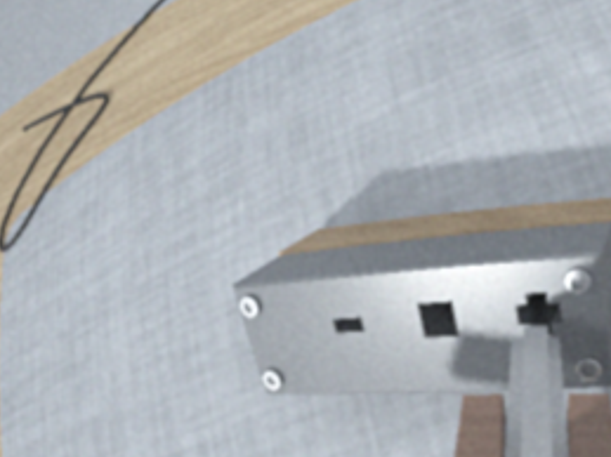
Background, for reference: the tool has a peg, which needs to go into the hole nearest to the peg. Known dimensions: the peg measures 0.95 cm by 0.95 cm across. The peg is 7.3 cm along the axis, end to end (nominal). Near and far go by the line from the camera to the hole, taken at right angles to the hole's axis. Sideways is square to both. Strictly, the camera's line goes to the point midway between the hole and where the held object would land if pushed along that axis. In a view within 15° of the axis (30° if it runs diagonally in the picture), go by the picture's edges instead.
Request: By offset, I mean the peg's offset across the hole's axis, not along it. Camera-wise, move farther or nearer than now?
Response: Nearer
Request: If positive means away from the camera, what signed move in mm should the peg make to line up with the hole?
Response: -2.6 mm
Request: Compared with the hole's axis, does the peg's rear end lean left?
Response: No
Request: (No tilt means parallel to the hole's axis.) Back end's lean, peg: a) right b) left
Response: a
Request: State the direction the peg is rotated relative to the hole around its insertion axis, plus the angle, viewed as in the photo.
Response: clockwise, 8°
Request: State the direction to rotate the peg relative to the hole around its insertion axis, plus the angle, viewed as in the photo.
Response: counterclockwise, 8°
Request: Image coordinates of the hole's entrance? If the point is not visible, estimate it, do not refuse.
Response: (538, 313)
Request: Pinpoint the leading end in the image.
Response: (535, 346)
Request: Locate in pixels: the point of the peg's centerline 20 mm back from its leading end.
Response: (536, 397)
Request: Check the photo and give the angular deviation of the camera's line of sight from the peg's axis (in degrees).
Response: 27
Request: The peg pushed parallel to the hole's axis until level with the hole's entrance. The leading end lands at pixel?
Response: (544, 328)
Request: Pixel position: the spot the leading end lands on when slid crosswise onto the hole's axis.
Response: (529, 331)
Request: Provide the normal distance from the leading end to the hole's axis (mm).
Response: 3.6
